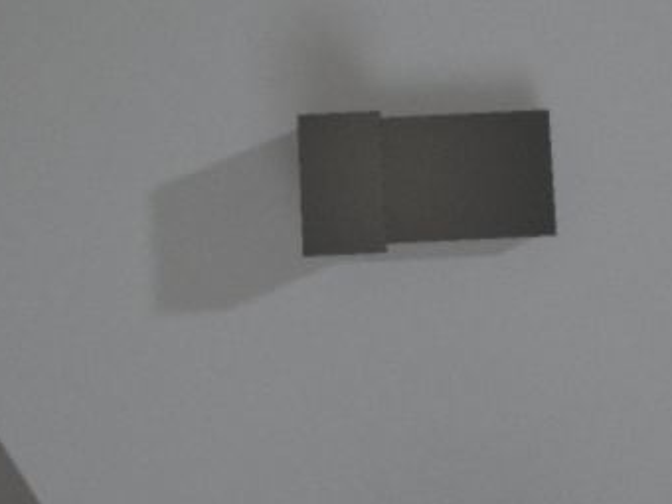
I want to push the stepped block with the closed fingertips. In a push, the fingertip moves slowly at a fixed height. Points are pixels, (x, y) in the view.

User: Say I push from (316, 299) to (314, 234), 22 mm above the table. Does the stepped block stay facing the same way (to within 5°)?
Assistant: No.
